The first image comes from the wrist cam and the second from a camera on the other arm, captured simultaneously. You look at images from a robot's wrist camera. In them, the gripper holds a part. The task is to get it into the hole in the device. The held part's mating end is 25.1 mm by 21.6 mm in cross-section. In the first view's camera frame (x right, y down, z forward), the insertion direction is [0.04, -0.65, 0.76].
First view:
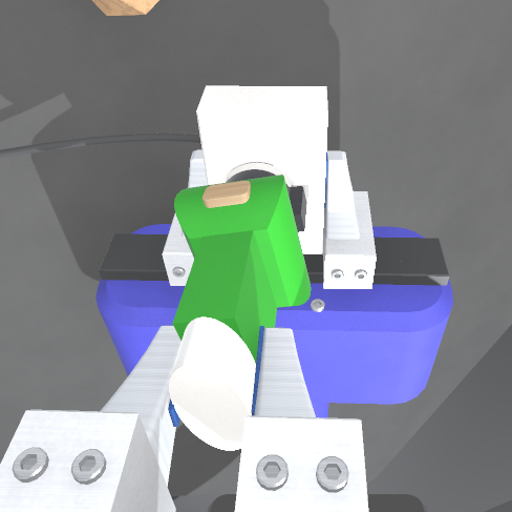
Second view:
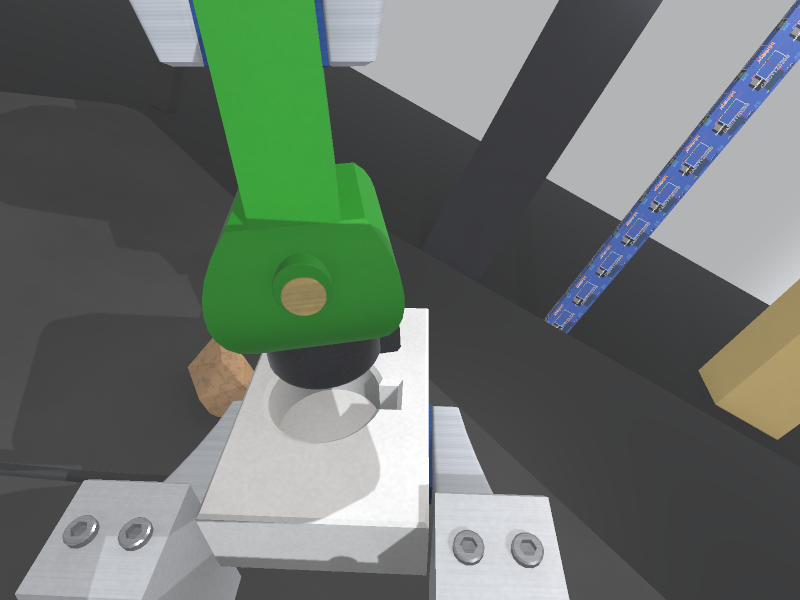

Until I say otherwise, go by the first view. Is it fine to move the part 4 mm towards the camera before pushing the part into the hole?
No. That move goes the wrong way. Swing the part's tail end 3° right and 3° away from the camera, pivoting on its tip. Twist it 11° clockwise, as seen from its tail end. Move the part 4 mm away from the camera. Then slide it straight in.
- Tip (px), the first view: (257, 199)
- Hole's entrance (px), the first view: (258, 194)
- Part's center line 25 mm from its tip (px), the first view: (245, 254)
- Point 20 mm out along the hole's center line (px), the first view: (252, 237)
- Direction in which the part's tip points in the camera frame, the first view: [0.07, -0.60, 0.79]
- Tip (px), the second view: (326, 351)
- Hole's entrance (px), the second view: (324, 392)
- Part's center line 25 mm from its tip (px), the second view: (305, 234)
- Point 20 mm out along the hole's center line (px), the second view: (311, 313)
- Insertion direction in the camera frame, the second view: [0.01, 0.79, 0.61]
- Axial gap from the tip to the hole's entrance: 7 mm
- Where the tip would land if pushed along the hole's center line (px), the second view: (330, 378)
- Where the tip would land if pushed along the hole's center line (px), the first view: (259, 184)
